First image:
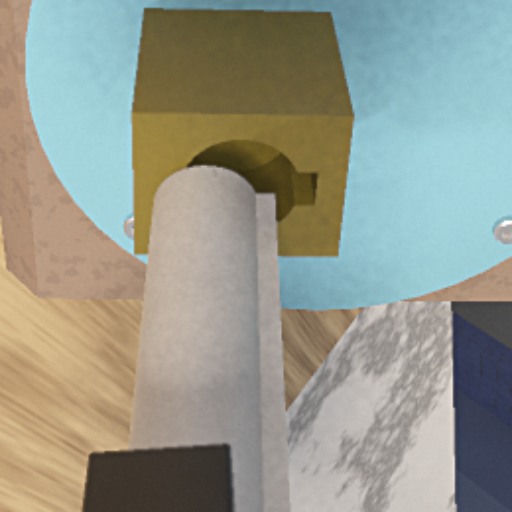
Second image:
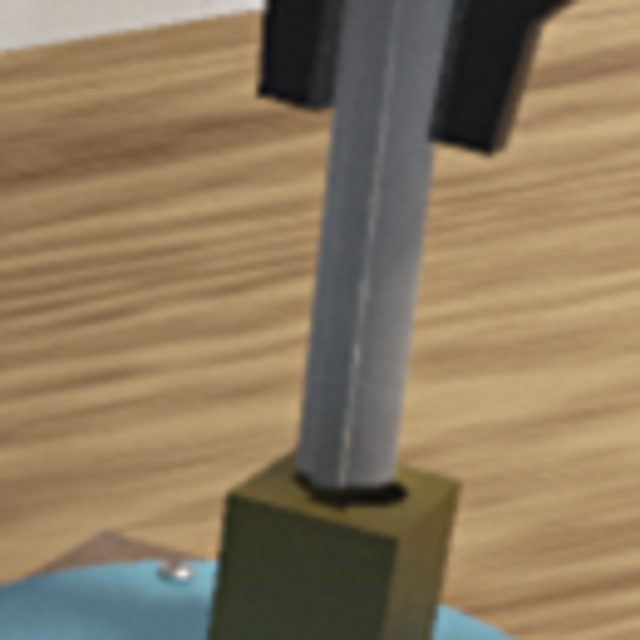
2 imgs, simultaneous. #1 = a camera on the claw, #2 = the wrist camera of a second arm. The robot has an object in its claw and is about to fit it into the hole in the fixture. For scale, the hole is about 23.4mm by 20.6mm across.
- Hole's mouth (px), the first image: [239, 188]
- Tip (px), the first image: [205, 205]
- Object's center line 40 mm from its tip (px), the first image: [198, 406]
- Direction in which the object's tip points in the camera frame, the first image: [-0.01, -0.54, 0.84]
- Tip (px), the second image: [344, 469]
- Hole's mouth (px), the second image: [350, 485]
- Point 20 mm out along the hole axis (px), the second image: [368, 377]
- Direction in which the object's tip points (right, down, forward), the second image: [-0.16, 0.95, 0.28]
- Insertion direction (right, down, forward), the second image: [-0.20, 0.93, 0.31]
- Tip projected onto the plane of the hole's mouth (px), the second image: [344, 472]
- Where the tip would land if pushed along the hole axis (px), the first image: [205, 203]
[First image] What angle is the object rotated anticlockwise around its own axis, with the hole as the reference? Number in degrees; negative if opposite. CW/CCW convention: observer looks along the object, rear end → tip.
4
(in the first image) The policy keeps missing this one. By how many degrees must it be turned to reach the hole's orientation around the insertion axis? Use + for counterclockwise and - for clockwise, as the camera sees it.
-4°
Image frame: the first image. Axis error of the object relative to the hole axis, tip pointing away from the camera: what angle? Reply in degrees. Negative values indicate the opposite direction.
-3
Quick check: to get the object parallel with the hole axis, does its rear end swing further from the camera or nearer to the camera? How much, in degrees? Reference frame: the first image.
Nearer, 3°
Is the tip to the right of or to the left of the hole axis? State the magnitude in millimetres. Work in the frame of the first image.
Left, 6 mm
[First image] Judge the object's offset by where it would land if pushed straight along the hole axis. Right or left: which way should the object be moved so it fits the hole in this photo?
right
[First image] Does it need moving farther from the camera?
No.
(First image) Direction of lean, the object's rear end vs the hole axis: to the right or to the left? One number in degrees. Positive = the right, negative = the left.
-1
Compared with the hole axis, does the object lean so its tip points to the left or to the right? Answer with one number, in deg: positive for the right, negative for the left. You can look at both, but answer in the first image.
1
